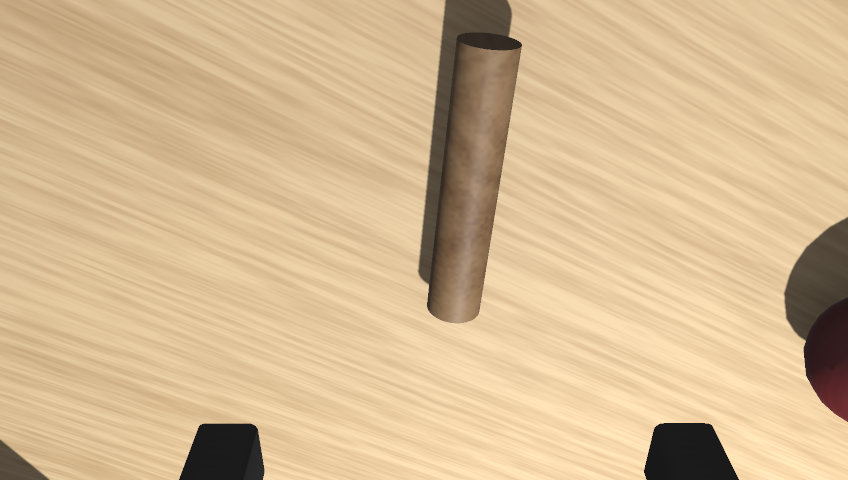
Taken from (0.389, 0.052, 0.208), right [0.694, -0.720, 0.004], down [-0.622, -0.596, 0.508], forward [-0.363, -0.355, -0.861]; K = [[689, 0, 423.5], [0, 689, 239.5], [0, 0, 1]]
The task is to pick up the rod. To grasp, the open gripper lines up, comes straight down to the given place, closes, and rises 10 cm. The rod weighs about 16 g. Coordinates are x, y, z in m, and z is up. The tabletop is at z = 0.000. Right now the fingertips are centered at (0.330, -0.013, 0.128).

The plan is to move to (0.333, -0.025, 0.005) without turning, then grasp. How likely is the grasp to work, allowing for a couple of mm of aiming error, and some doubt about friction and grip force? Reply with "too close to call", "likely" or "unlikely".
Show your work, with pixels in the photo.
Open fingertips: (371, 170) and (569, 170)
Their height above the table: 0.005 m
Way in: clear.
The fingers overlap it by 0.014 m from their tips.
Width at the pads: 0.019 m
Once gripped, the pads press on it about 5° from head-on.
Weight: about 16 g
Center of mass: (469, 188), 0.004 m horizontally from the middle of where it's gripped
The pads can hold that.
Answer: likely

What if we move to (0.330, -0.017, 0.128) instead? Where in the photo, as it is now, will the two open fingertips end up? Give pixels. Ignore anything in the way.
(281, 460) and (662, 460)
